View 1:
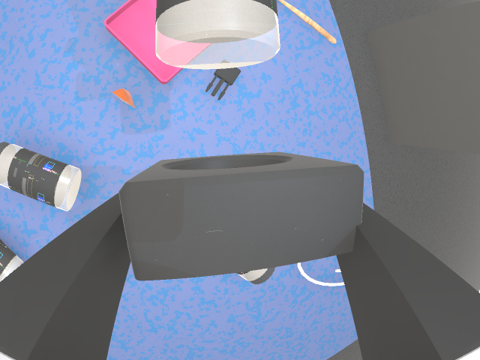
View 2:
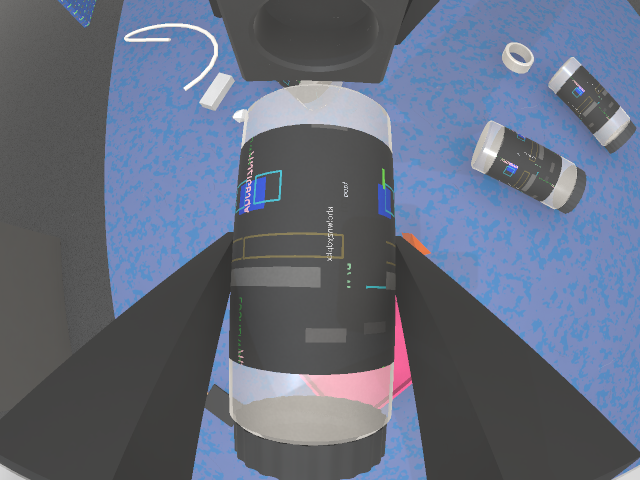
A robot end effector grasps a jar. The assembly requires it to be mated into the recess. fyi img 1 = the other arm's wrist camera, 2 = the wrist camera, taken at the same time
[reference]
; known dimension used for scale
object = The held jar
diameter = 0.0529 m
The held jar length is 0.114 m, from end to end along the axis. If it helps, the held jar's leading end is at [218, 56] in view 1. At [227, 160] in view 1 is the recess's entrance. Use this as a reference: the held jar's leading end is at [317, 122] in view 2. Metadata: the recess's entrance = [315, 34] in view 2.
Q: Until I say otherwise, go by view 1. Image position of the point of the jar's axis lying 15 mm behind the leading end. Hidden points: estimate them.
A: [217, 25]

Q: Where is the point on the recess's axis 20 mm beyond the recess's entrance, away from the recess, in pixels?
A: [224, 114]

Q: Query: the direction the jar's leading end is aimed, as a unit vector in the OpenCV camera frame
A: [0.04, 0.98, 0.20]

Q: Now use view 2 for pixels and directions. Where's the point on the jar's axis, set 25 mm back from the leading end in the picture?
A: [315, 186]

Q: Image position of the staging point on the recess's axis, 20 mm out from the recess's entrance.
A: [314, 70]

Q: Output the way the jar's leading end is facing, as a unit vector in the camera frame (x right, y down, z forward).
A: [0.02, -0.99, 0.17]

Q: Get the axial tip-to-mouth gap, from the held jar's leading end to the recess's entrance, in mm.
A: 45.6

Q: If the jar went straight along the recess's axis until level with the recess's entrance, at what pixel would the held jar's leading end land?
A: [320, 30]

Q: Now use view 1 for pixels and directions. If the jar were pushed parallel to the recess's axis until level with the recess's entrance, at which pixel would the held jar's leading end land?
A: [223, 161]

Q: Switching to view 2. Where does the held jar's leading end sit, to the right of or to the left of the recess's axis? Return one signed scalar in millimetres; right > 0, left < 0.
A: 1.8

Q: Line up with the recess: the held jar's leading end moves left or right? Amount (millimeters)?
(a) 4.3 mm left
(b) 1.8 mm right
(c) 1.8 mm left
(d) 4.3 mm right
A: c

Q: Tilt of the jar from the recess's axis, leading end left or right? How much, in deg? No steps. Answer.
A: 0°

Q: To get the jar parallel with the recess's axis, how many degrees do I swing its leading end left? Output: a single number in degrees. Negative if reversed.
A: 0

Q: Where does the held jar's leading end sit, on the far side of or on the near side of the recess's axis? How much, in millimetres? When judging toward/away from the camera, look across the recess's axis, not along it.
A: 2.7 mm to the near side

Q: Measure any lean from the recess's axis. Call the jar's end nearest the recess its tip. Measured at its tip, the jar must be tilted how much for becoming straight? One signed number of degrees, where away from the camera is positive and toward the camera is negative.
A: -2°

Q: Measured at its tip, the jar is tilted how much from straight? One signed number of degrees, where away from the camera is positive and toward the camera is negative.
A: +2°

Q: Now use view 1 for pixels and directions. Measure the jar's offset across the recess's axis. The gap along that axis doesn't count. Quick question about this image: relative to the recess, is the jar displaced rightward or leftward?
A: It's displaced leftward.
